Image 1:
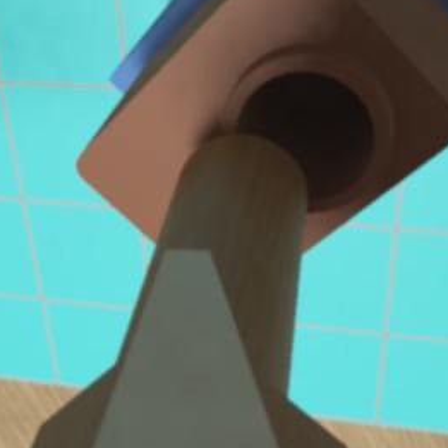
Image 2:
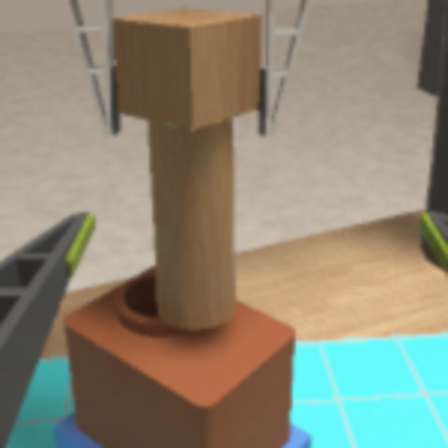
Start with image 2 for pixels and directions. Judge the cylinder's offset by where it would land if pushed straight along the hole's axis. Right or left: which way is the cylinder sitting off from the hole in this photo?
right
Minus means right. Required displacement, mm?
13.9 mm
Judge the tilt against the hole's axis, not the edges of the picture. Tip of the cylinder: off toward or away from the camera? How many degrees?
Toward, 5°
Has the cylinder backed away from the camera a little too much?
No
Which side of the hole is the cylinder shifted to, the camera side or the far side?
The camera side, 13.7 mm.
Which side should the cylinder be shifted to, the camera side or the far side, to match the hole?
The far side, 13.7 mm.
